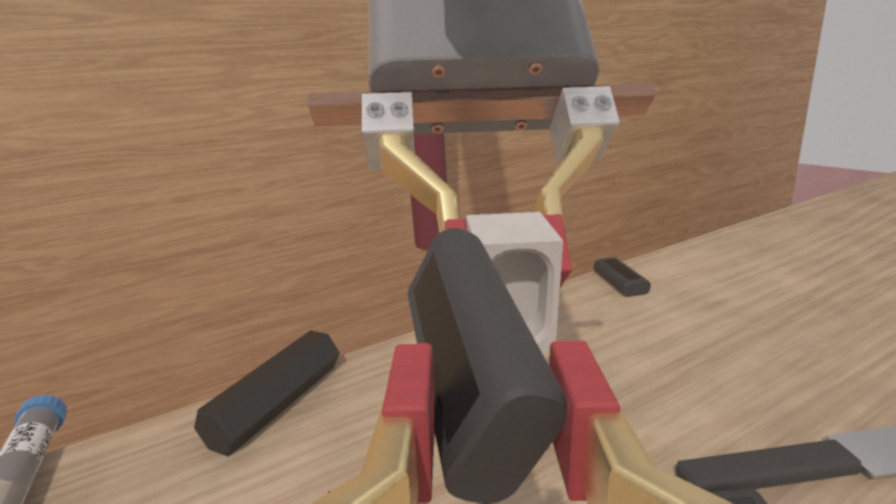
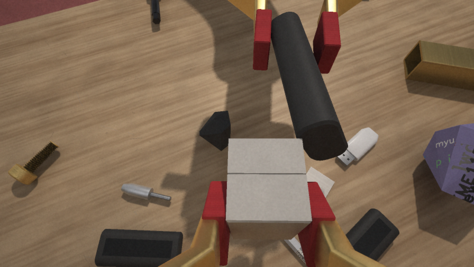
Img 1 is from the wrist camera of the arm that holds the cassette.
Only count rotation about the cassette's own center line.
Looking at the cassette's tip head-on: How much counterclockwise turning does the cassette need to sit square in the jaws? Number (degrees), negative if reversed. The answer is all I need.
-28

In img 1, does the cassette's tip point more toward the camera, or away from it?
Away

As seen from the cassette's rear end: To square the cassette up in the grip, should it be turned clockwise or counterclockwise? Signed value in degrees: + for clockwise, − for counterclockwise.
-28
